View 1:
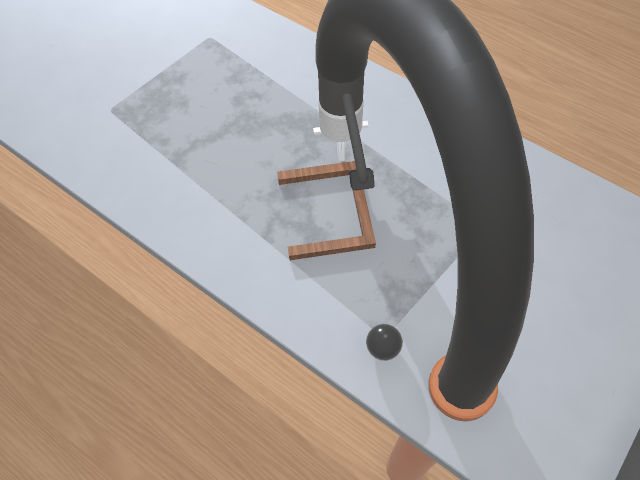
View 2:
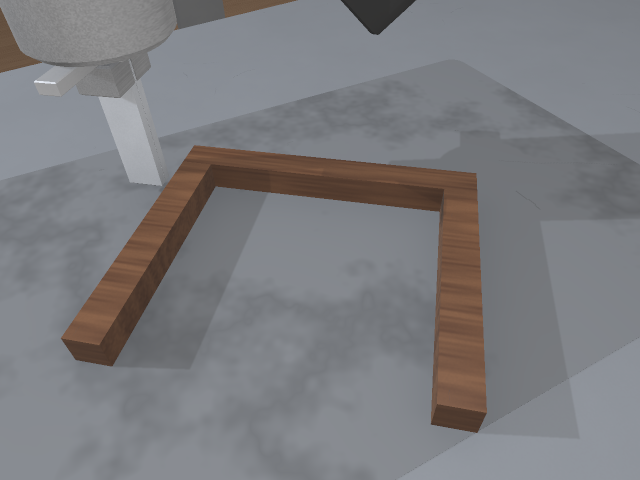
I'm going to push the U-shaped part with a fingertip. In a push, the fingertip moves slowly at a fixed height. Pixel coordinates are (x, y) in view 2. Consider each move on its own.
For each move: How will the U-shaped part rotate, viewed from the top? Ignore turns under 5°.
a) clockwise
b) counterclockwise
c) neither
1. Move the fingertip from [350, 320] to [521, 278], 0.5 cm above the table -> b
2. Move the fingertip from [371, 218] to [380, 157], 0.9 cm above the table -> b
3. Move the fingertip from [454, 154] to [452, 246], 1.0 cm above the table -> a
